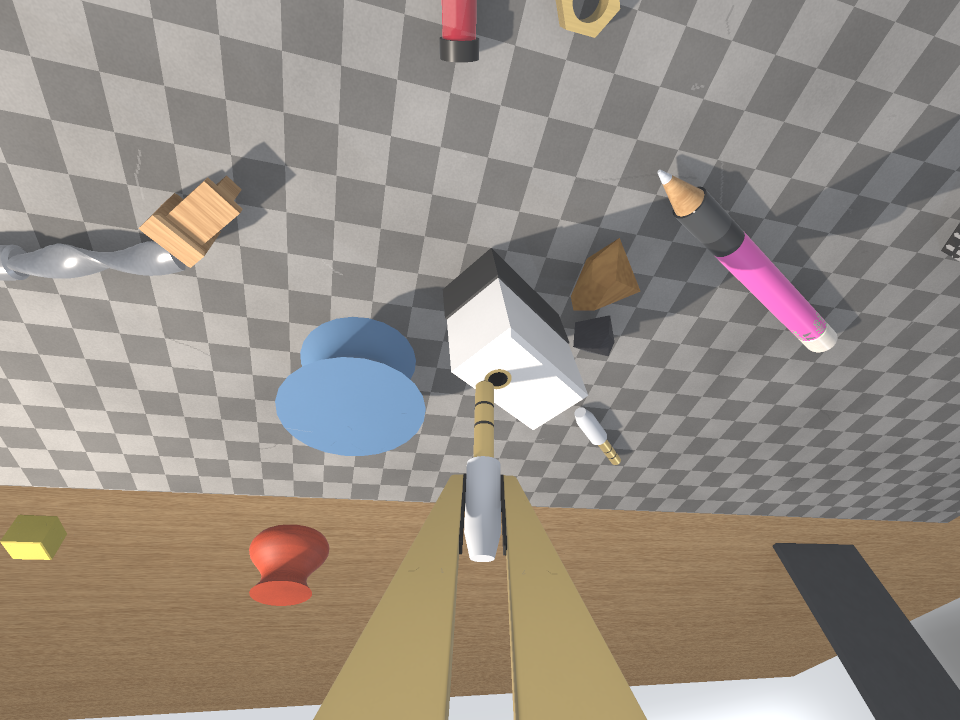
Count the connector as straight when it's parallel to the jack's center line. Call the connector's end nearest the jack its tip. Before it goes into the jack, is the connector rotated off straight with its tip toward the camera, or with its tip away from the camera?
It's rotated with its tip toward the camera.
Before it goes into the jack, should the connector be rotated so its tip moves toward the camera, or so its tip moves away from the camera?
It should be rotated so its tip moves away from the camera.
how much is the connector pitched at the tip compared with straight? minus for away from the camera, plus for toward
+9°
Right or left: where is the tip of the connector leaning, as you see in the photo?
right
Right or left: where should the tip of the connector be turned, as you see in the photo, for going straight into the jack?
left
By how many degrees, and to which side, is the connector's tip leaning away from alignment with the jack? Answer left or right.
8 degrees, right
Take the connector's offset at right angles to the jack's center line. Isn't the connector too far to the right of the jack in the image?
No
